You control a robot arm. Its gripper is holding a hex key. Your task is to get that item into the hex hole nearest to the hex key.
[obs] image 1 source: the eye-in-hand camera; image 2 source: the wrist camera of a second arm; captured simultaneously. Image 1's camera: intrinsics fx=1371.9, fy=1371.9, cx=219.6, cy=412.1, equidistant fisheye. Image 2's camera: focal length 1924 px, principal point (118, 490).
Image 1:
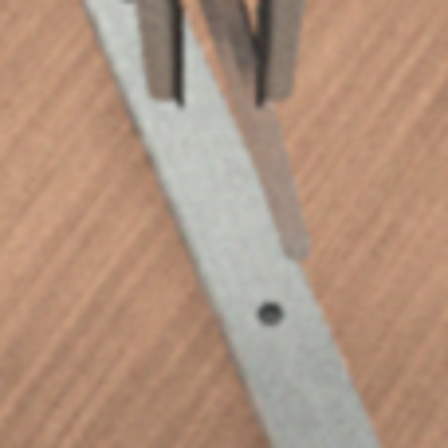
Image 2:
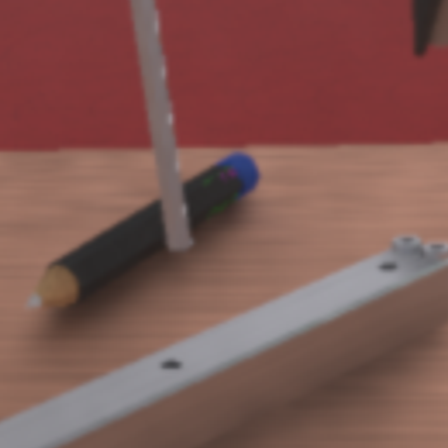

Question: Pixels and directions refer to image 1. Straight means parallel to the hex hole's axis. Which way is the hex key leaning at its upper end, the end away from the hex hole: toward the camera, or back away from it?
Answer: Toward the camera
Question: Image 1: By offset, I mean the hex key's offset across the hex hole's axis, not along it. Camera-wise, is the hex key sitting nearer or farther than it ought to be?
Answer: farther
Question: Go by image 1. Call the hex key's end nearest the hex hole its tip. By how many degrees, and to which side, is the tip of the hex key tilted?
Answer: 6.2° to the right
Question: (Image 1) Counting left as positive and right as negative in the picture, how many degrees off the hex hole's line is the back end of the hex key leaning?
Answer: 6.2°
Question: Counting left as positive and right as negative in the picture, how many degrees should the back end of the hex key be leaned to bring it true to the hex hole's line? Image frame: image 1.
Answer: -6.2°
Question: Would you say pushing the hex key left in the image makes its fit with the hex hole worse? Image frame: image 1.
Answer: No
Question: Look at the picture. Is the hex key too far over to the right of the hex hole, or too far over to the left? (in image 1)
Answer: right
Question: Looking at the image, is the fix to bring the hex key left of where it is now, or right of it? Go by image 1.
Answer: The fix is to bring it left.
